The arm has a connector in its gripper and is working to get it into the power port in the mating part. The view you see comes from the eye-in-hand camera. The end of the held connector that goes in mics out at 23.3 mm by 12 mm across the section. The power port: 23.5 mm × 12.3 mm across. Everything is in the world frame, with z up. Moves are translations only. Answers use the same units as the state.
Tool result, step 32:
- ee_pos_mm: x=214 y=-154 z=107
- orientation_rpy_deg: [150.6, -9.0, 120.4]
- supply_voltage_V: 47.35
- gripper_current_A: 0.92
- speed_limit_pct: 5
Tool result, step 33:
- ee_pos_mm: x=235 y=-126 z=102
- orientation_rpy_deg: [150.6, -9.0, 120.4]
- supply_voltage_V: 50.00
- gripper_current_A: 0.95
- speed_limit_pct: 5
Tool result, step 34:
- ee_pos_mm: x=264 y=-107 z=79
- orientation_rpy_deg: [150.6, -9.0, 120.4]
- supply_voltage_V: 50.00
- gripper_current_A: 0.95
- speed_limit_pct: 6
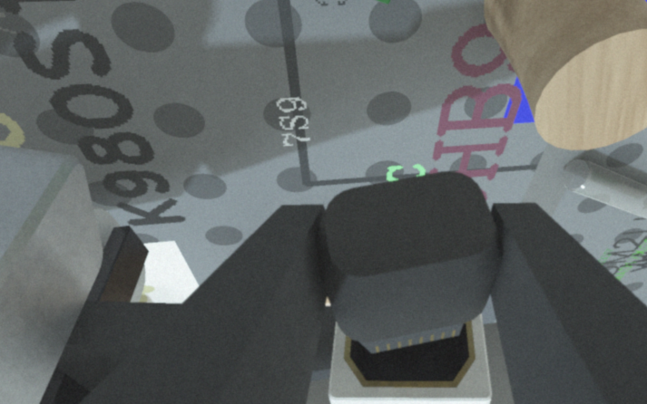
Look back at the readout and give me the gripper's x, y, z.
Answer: x=264 y=-107 z=79

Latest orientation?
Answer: [150.6, -9.0, 120.4]
